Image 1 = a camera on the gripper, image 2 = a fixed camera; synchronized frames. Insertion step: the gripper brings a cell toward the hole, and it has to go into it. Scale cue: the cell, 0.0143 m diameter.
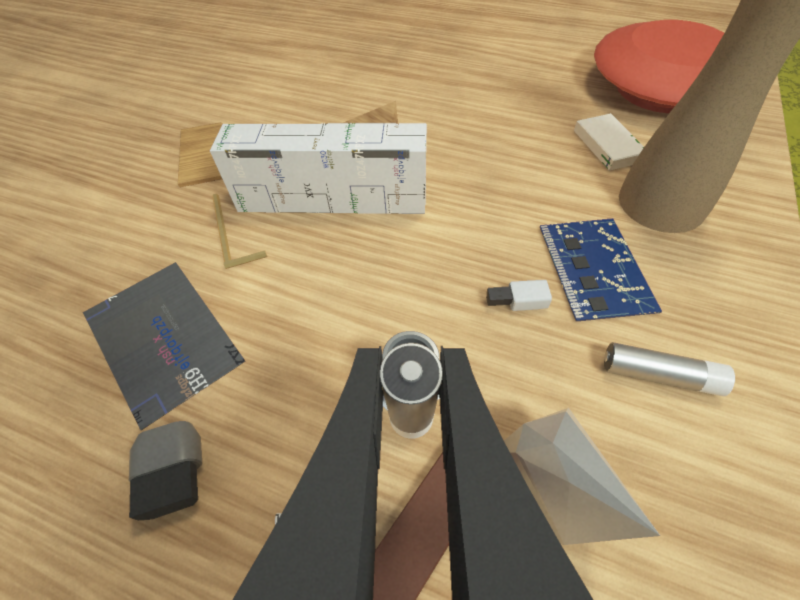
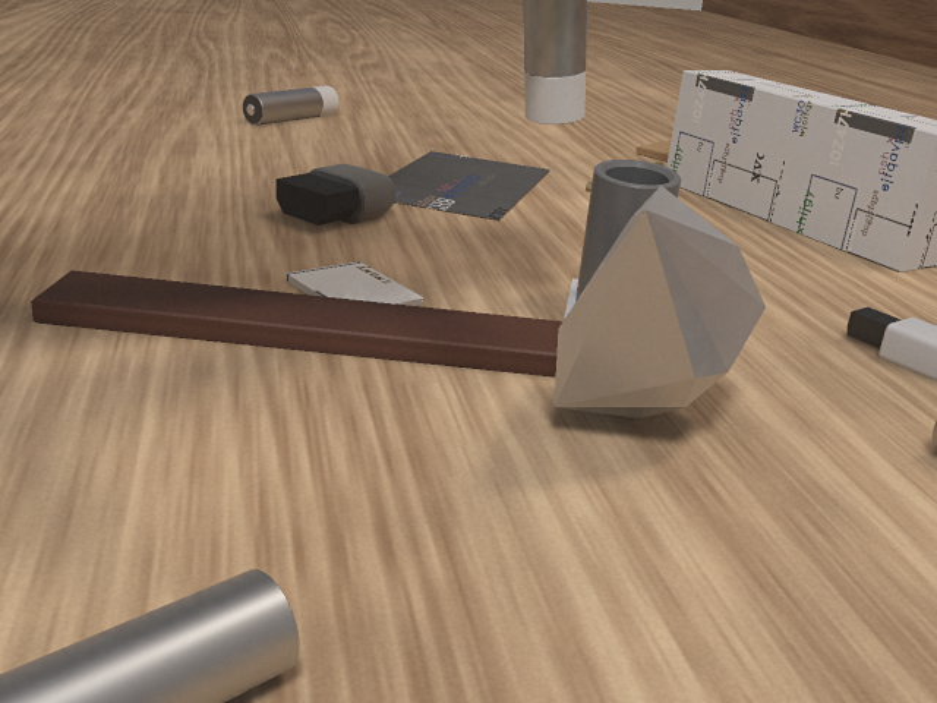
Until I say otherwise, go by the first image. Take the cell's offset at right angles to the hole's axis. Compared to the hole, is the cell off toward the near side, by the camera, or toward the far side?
Toward the near side, 29.2 mm.
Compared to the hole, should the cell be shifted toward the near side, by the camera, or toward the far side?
Toward the far side, 29.2 mm.
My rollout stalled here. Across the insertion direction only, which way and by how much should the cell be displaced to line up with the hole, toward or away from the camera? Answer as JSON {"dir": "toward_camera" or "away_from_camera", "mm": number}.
{"dir": "away_from_camera", "mm": 29.2}
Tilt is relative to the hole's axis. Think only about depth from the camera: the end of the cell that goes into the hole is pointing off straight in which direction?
Away from the camera
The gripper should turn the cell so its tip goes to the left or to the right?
So the tip goes to the left.
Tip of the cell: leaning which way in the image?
Right
